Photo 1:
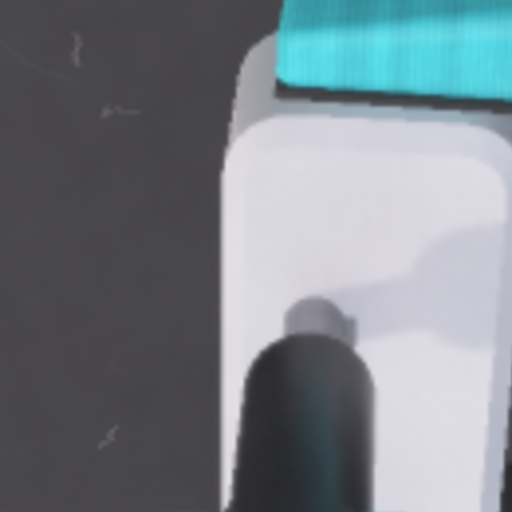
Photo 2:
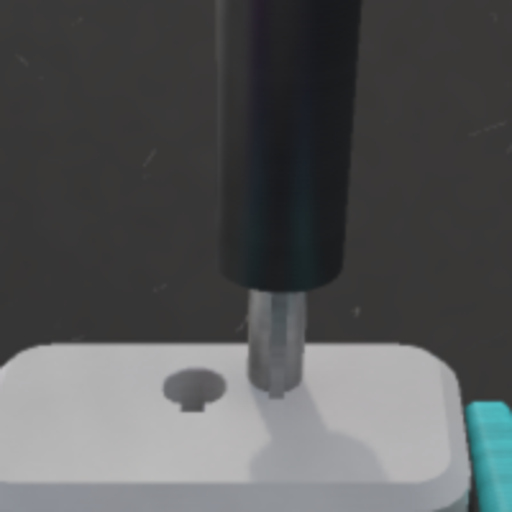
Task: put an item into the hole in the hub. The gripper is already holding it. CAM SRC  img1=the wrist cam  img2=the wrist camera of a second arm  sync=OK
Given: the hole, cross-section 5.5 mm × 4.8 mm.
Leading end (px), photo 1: (314, 323)
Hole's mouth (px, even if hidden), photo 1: (324, 399)
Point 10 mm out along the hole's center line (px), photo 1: (319, 478)
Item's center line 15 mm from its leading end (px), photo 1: (307, 434)
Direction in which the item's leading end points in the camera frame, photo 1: [-0.02, -0.57, 0.82]
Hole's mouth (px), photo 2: (194, 386)
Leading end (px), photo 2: (275, 377)
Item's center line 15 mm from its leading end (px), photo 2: (281, 202)
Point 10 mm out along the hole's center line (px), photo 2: (187, 272)
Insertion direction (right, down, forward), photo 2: [0.00, 0.78, 0.62]
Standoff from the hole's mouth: 0 mm
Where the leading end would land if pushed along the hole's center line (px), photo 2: (275, 379)
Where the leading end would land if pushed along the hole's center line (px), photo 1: (314, 322)

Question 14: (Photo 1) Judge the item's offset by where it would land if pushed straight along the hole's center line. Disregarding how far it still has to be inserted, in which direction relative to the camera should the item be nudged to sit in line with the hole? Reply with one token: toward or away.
away

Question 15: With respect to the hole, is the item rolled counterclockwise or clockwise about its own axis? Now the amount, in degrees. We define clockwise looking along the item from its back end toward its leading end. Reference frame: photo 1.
3.3 degrees counterclockwise

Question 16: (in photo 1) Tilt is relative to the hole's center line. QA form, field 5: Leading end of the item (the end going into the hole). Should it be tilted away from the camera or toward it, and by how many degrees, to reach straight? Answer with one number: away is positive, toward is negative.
-2.7°

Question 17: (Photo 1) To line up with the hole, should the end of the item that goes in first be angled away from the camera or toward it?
toward

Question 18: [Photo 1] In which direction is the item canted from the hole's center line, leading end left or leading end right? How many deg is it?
0.2 degrees left
